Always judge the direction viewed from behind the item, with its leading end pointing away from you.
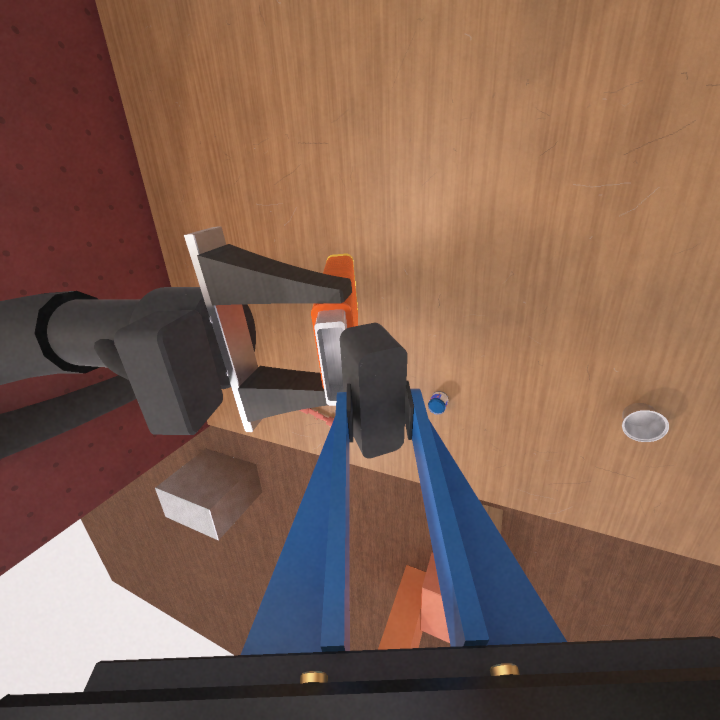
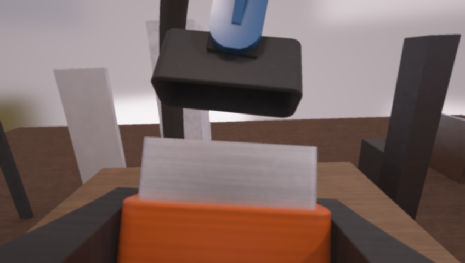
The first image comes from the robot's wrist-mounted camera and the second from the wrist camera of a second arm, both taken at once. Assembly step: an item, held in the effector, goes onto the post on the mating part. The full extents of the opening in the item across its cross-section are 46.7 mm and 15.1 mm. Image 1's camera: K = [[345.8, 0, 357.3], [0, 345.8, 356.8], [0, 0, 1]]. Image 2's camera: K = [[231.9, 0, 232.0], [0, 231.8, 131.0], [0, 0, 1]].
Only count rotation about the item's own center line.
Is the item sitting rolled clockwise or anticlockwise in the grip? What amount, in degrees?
1° clockwise
